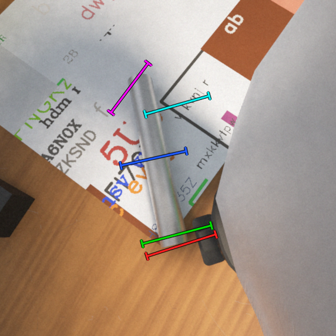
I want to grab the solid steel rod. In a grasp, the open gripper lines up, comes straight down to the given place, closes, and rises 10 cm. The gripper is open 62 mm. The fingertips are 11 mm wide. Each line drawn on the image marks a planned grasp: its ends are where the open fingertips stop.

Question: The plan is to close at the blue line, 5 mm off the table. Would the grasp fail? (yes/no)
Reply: no
